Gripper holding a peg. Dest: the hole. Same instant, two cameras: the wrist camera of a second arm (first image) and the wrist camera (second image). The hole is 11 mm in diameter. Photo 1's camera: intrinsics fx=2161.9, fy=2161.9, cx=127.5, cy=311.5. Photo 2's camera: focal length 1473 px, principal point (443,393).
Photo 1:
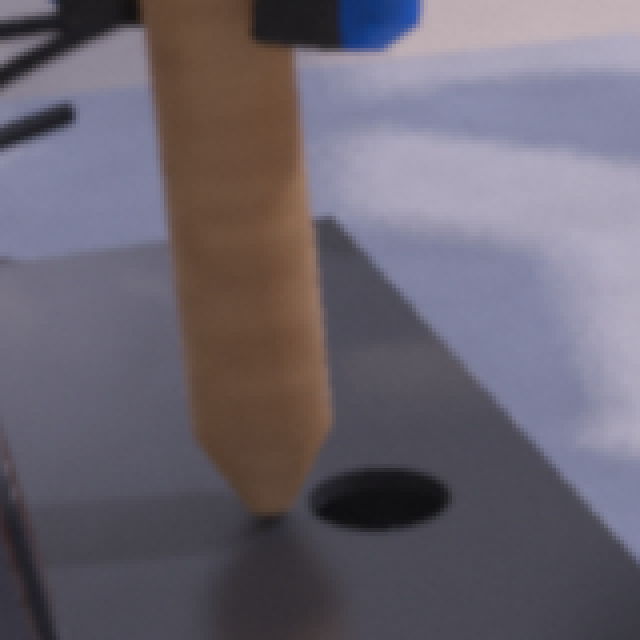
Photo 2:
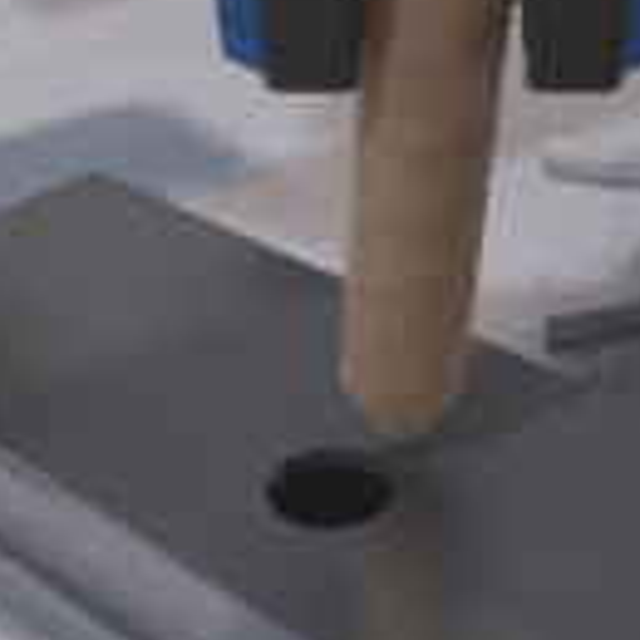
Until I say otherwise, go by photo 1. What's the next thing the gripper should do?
Swing the peg's top 2 deg to the right and 6 deg nearer to the camera, pivoting on its leading end. Shift the peg 8.3 mm to the right and 2.0 mm further from the camera. Then guide it straight in.
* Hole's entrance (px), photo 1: (378,498)
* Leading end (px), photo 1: (270,506)
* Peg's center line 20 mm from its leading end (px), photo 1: (242,251)
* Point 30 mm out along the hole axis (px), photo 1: (358,122)
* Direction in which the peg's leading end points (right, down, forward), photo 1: [0.12, 0.96, 0.25]
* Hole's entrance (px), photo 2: (331,487)
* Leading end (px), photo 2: (397,432)
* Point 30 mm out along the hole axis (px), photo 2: (313,160)
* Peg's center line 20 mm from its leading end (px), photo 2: (415,238)
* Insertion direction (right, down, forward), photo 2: [0.00, 0.82, 0.57]
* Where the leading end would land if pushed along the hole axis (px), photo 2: (397,440)
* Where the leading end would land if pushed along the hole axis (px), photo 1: (271,516)

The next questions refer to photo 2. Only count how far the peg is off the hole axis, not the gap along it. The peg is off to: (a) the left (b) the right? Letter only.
b

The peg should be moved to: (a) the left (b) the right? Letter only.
a
